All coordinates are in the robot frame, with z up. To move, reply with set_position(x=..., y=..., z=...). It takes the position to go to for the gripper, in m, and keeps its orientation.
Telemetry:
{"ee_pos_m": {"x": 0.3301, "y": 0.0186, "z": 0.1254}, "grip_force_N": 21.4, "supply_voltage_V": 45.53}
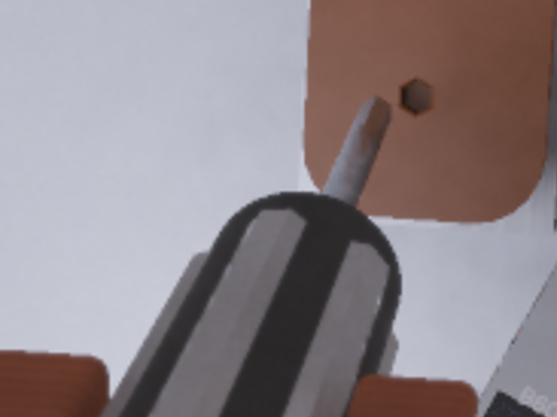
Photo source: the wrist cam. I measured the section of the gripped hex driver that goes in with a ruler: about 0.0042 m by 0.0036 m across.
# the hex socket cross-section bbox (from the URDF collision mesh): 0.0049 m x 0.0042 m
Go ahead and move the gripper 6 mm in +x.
set_position(x=0.3361, y=0.0186, z=0.1254)
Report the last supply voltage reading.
45.53 V
